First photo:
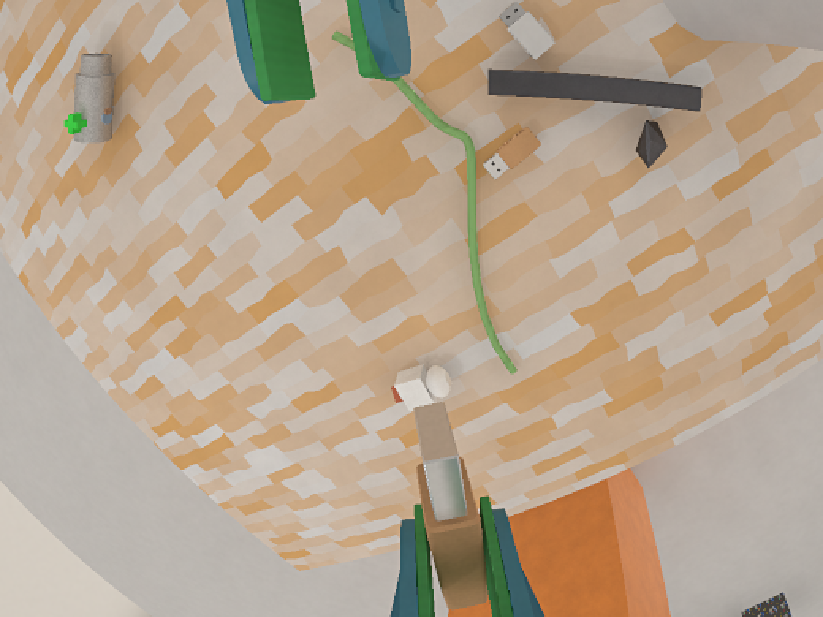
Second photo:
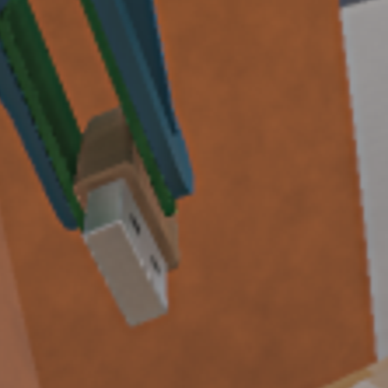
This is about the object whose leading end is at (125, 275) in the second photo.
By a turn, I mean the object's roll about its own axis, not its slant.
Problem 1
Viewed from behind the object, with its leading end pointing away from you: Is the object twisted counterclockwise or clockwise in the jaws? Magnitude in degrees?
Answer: 4° clockwise
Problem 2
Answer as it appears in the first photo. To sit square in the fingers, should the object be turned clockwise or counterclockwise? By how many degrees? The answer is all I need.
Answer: 4° clockwise
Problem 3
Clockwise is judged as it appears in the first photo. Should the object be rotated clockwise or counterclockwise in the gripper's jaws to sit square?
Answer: clockwise
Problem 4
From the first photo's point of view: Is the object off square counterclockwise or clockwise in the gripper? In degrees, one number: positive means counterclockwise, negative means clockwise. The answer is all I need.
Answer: 4
